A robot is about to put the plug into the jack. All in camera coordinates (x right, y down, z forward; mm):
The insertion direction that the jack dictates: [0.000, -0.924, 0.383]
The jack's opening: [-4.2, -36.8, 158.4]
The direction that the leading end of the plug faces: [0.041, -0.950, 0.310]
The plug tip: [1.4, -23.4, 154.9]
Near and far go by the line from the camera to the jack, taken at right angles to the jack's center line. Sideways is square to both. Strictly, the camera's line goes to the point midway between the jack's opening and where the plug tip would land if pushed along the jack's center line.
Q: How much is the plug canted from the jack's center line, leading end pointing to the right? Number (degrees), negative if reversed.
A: 2.3
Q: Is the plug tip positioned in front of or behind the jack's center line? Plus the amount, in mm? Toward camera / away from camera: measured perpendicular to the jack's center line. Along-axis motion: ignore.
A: Behind, 1.8 mm
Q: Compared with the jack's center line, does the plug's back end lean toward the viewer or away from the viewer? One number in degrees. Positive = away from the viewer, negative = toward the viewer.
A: 4.5
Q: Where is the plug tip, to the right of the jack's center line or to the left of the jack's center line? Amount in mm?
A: Right, 5.6 mm
